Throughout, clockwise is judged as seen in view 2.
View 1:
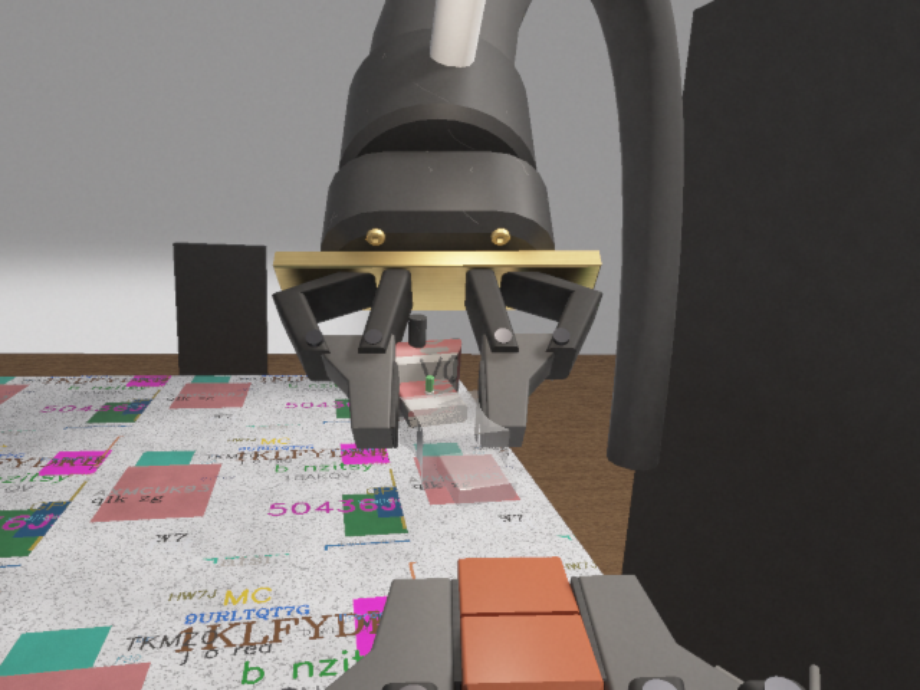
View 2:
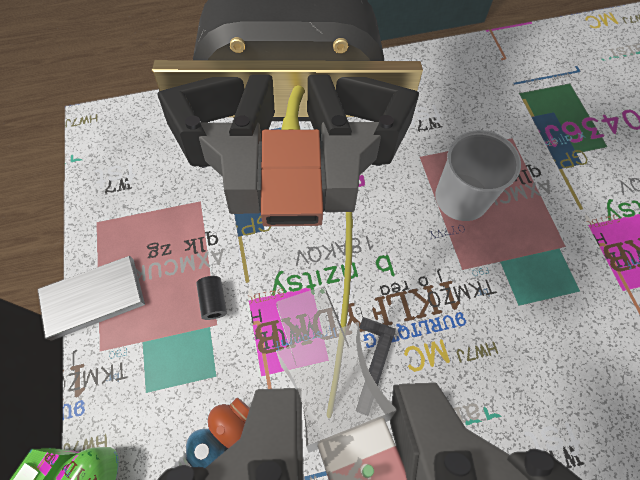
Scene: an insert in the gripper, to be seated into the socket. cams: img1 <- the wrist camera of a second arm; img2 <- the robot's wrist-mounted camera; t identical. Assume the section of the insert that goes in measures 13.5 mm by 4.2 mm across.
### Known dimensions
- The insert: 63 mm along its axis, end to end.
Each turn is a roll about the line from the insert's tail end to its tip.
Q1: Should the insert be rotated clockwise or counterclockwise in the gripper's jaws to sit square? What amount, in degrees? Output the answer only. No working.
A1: 3° clockwise

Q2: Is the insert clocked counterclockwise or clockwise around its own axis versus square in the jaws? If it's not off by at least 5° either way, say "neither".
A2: neither
